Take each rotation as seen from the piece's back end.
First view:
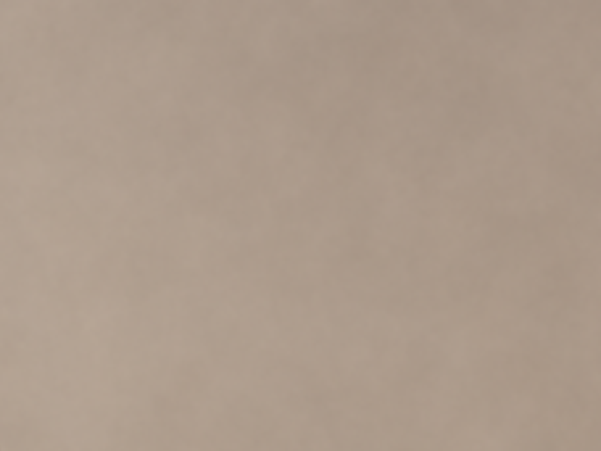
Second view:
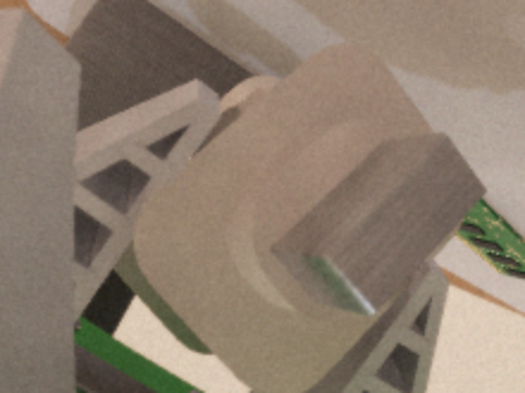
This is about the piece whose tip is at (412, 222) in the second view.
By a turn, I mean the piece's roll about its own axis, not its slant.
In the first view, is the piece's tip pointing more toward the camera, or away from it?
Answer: Away
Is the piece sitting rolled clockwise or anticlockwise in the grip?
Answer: Anticlockwise
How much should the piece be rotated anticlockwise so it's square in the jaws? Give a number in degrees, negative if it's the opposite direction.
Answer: -15
